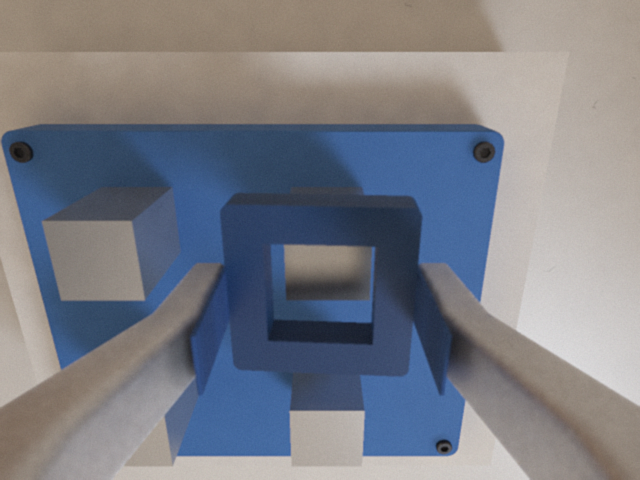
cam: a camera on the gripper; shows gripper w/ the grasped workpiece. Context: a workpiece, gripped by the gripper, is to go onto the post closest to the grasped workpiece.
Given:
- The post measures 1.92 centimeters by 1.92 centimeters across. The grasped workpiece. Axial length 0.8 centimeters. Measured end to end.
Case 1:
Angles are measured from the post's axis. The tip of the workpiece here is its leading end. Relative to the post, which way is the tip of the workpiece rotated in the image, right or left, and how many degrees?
Right, 4 degrees
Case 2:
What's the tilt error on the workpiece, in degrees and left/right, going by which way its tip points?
4° right
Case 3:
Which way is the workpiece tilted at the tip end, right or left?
Right
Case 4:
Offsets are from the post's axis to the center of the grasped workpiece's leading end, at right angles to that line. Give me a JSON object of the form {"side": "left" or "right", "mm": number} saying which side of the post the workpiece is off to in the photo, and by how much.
{"side": "left", "mm": 1}
